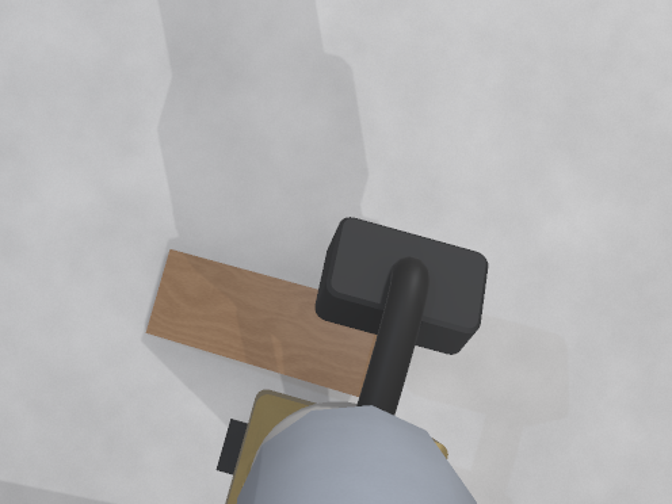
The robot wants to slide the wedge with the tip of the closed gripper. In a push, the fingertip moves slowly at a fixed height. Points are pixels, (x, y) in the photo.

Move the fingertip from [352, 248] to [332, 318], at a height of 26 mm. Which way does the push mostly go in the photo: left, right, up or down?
down

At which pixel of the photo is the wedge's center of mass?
[291, 329]

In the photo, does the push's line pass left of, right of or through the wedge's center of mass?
Right of it

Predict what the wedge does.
It slides, and turns clockwise by about 15° (seen from above).
